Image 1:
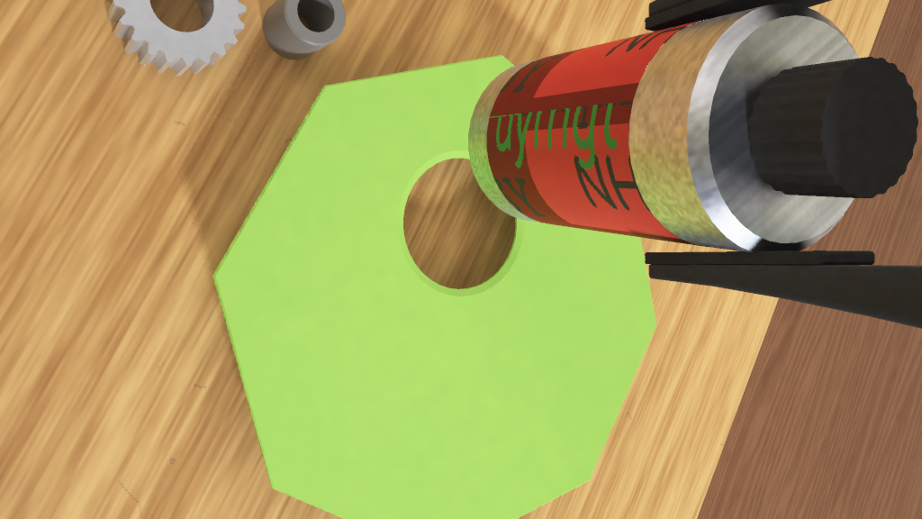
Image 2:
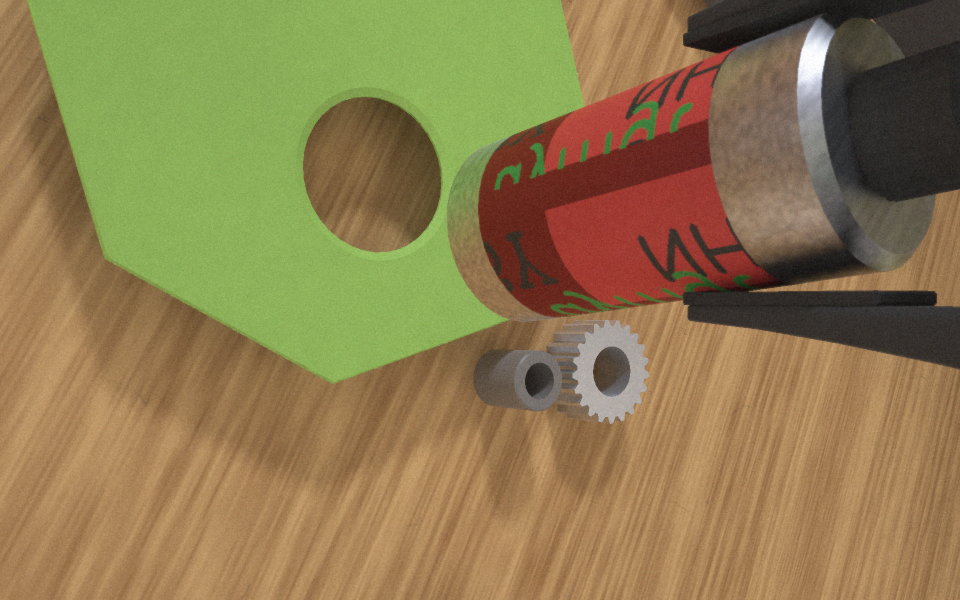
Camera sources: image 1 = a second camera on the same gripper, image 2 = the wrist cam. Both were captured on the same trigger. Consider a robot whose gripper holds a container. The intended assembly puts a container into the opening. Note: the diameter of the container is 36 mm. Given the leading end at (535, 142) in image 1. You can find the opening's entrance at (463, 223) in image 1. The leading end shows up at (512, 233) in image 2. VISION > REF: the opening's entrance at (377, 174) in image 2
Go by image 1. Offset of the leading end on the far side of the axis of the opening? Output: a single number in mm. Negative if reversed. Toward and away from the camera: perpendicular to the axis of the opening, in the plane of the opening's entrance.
-4.6
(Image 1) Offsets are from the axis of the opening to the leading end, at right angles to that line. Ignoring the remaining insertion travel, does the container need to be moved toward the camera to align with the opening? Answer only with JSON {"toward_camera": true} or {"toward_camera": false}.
{"toward_camera": false}
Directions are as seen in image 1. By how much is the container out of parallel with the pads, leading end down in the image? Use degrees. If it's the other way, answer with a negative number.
-7
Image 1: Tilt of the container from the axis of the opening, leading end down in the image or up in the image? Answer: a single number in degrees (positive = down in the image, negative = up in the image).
-4
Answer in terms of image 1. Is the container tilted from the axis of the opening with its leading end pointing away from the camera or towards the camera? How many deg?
6 degrees away
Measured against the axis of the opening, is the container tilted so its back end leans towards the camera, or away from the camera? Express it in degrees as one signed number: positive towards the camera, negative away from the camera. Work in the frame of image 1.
6
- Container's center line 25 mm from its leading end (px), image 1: (597, 139)
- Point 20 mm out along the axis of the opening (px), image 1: (502, 223)
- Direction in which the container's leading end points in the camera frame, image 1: [-0.41, -0.12, 0.90]
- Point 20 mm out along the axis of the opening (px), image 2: (420, 160)
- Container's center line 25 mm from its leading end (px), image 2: (605, 208)
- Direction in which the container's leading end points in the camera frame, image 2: [-0.64, 0.12, 0.76]
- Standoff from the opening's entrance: 43.9 mm
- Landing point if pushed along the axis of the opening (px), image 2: (404, 250)
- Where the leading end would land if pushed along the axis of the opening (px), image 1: (443, 158)
